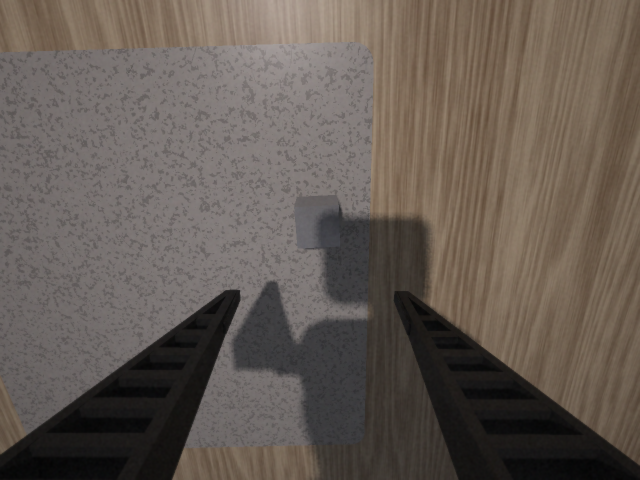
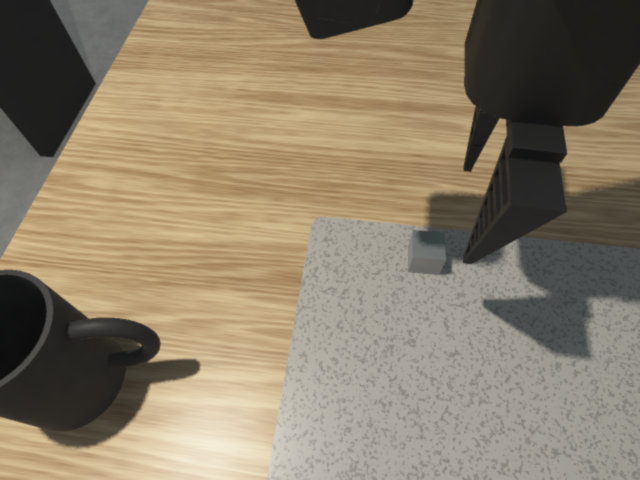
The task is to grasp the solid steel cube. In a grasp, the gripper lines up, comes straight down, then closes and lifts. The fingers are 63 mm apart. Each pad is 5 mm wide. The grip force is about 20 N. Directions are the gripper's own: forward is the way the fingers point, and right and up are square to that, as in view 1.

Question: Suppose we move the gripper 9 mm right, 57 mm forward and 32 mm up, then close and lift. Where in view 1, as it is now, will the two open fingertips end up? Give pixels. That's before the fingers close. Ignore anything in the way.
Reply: (275, 189) and (393, 190)

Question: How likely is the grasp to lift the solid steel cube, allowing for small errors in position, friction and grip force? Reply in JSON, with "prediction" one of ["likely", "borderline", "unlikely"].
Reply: {"prediction": "unlikely"}

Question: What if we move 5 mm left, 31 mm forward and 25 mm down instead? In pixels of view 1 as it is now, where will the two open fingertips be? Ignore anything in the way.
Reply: (246, 307) and (367, 308)

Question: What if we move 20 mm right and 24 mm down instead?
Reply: (289, 344) and (434, 344)

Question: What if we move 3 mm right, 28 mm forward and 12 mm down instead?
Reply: (260, 287) and (386, 288)

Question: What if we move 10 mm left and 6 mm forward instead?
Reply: (219, 288) and (368, 289)
